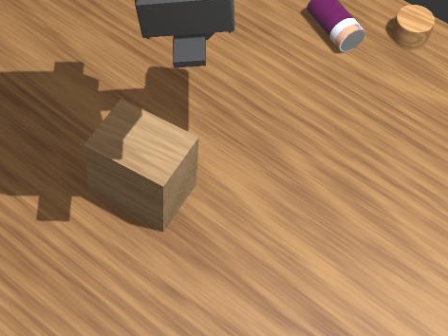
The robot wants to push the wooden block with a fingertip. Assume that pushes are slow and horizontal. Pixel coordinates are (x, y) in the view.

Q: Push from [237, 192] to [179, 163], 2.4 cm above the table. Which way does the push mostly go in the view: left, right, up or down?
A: left

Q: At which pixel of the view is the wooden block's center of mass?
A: [142, 165]

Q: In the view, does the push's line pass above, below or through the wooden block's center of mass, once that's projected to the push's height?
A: Above it

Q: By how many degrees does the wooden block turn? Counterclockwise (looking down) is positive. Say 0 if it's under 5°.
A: 30
